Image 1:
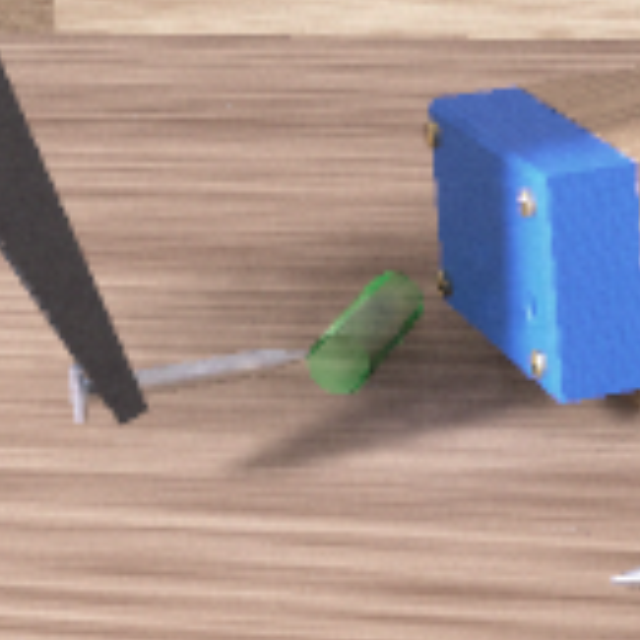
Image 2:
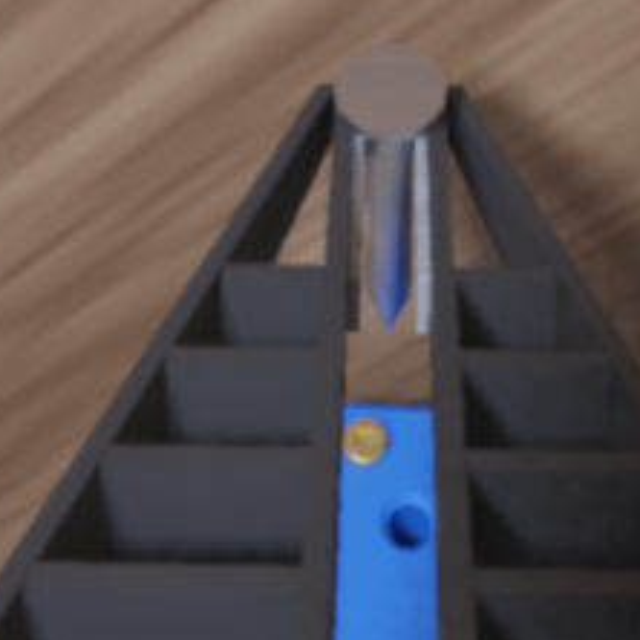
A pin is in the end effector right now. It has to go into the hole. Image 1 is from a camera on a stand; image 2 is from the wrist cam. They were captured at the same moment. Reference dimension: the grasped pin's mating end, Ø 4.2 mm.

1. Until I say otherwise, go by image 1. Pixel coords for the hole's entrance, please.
(530, 309)
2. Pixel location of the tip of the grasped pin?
(307, 355)
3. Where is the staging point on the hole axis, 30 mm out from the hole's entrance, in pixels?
(351, 339)
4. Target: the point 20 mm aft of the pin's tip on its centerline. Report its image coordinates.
(180, 376)
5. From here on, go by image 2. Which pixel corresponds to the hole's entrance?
(409, 522)
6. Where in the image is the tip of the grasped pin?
(388, 326)
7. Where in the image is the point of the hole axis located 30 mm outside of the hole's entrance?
(412, 376)
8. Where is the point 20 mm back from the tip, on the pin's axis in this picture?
(389, 203)
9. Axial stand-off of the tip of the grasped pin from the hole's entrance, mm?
38 mm
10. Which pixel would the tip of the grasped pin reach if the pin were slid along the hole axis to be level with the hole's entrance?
(387, 516)
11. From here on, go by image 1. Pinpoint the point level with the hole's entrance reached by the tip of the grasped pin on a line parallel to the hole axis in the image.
(534, 315)
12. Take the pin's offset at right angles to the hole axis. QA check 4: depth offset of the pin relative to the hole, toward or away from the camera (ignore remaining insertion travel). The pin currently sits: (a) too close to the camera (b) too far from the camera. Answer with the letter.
a
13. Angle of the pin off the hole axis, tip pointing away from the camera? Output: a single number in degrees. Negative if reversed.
0
